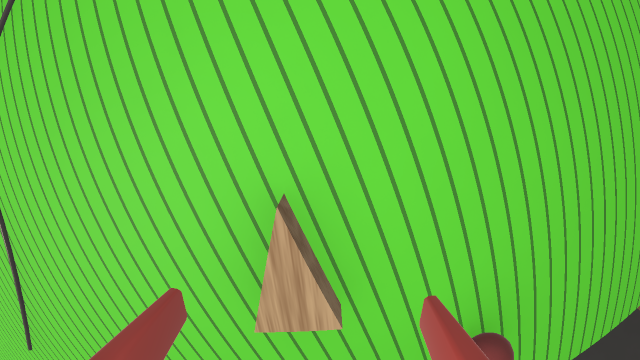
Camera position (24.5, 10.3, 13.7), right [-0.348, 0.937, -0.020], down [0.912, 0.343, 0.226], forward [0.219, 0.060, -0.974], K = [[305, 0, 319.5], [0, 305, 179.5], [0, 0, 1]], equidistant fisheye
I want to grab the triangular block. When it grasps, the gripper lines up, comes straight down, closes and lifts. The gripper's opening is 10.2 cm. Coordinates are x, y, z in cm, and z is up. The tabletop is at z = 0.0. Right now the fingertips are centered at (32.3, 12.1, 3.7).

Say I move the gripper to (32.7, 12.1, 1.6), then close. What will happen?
It's held firmly, and lifts cleanly.
